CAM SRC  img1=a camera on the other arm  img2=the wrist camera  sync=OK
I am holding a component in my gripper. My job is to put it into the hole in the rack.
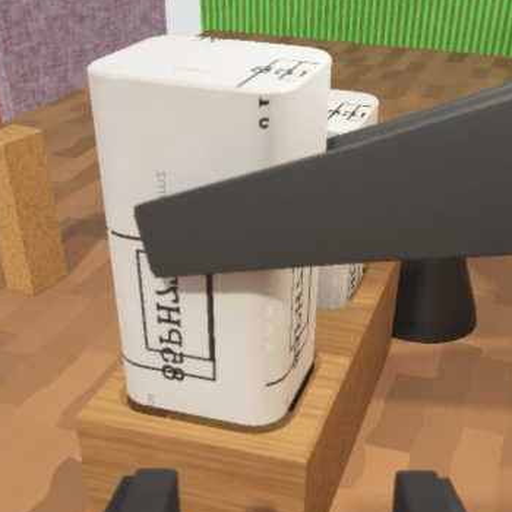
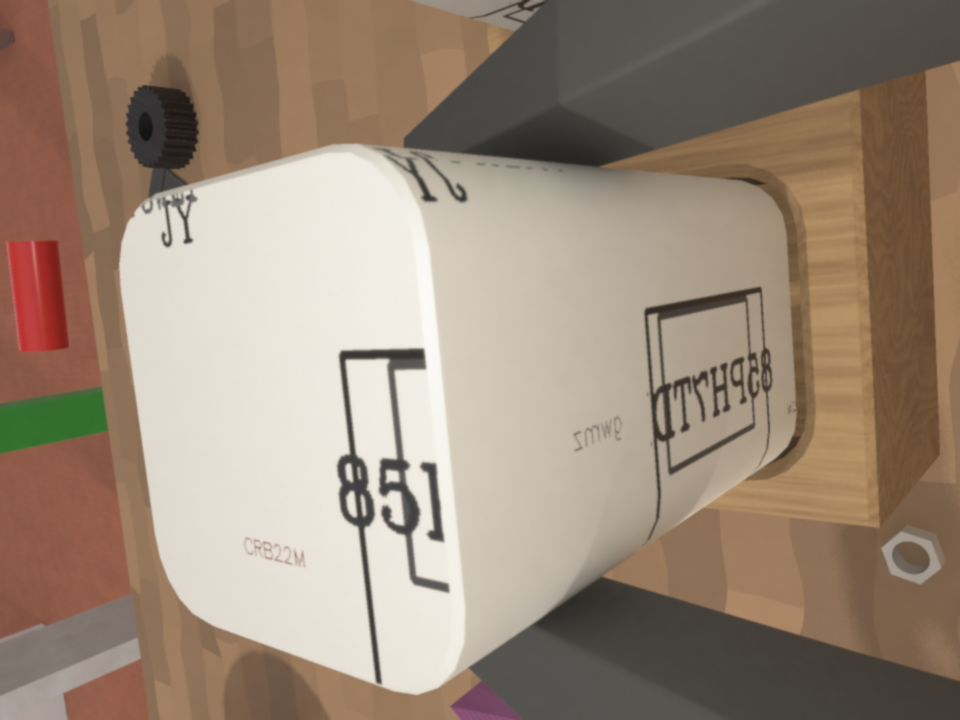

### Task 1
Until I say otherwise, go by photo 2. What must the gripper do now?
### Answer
It's lined up and straight, so slide it straight in.
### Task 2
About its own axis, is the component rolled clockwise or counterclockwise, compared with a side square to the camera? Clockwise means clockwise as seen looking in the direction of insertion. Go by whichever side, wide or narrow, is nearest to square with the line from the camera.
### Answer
Clockwise
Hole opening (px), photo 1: [224, 375]
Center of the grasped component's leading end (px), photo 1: [223, 374]
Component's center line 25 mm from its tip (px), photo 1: [221, 296]
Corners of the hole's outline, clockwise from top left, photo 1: [179, 325], [321, 349], [277, 435], [113, 403]
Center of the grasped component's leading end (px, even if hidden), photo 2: [655, 328]
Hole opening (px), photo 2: [657, 328]
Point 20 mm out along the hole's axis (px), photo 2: [598, 342]
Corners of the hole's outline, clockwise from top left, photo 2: [533, 208], [789, 166], [806, 474], [555, 453]
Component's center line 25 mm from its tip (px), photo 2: [580, 346]
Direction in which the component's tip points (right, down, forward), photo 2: [0.63, -0.14, 0.77]
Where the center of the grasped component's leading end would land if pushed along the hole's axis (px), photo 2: [656, 328]
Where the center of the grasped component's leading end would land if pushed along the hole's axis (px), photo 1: [223, 375]
